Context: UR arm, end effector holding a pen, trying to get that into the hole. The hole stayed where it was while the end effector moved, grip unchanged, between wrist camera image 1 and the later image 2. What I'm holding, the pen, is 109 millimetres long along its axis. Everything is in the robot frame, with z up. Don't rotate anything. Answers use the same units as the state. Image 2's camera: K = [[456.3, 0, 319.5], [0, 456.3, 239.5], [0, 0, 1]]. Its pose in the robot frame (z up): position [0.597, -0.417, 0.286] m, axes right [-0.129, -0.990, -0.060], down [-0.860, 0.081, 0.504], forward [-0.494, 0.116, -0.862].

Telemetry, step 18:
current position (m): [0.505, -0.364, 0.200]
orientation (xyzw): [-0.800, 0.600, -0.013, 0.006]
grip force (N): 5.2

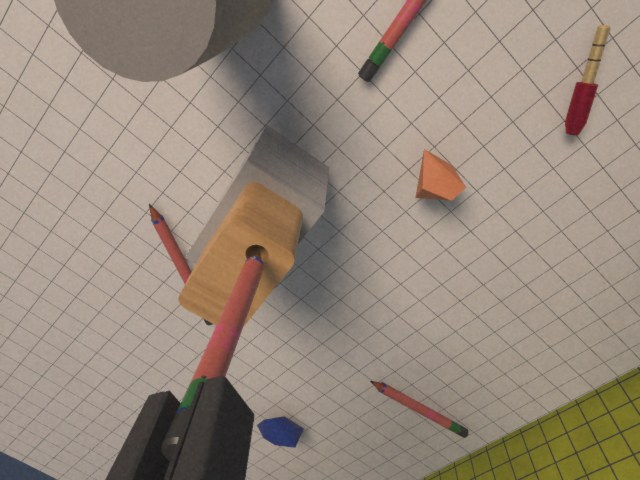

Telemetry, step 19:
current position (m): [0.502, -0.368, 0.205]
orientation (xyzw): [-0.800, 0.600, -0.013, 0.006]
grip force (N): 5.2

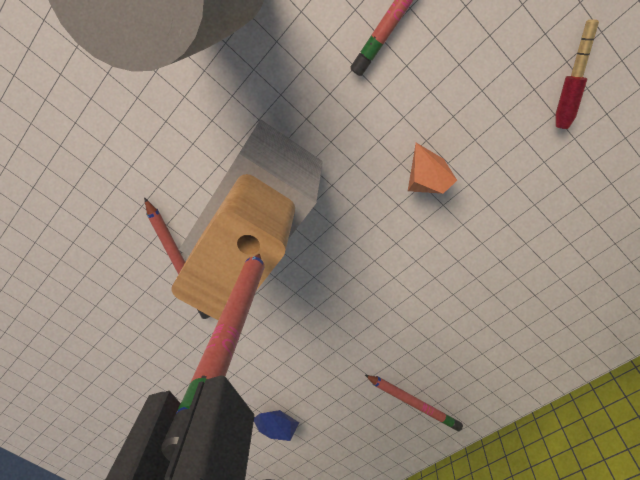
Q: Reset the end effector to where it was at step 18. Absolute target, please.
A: [0.505, -0.364, 0.200]
